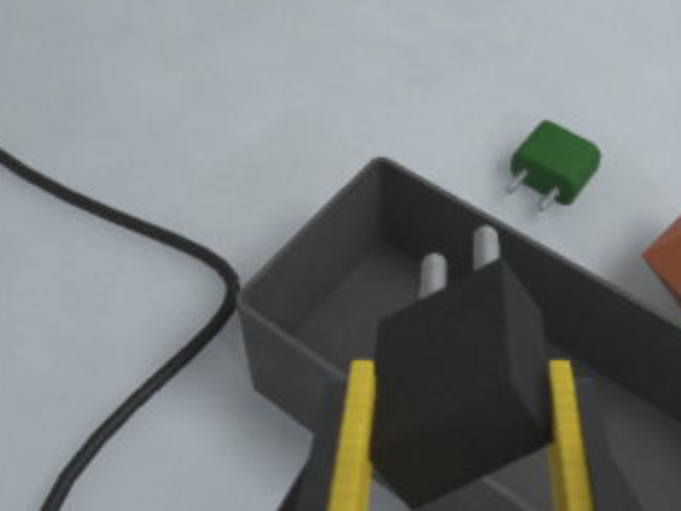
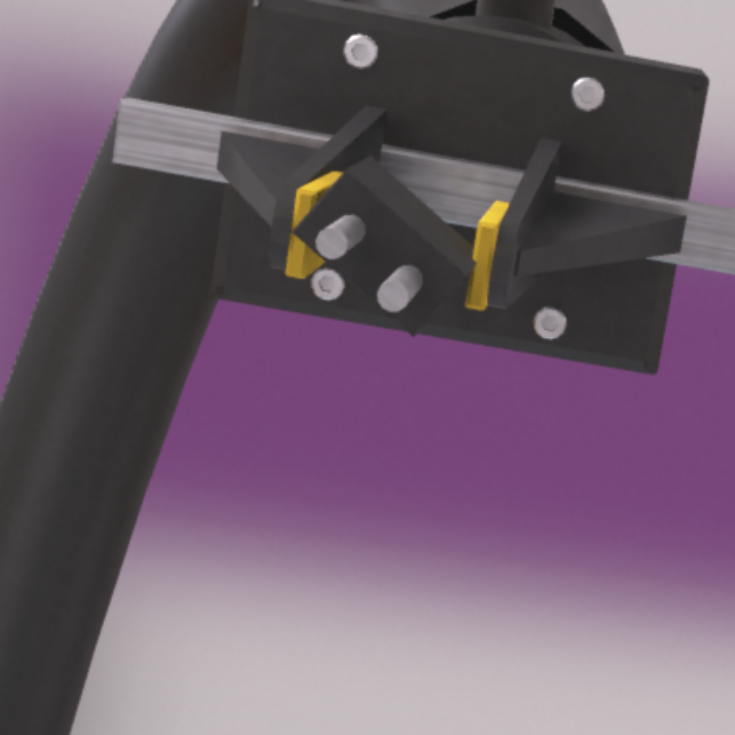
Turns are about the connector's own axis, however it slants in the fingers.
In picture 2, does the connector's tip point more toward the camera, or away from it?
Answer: Toward

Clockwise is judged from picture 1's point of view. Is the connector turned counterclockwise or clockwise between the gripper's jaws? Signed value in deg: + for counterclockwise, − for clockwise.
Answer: +32
